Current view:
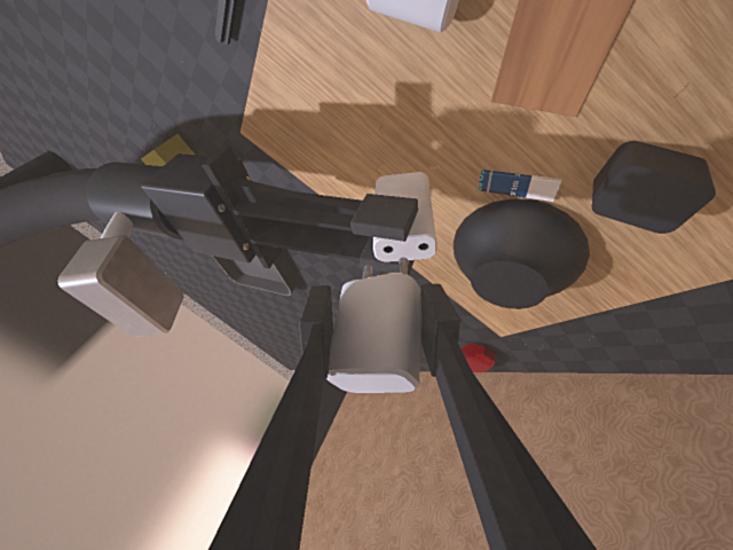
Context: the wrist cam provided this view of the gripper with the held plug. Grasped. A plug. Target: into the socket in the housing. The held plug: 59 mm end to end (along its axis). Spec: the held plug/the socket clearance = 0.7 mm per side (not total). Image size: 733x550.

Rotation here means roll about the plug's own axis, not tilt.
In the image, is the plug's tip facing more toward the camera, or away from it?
Away
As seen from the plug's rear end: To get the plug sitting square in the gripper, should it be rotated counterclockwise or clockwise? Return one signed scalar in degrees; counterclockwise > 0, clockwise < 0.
-28
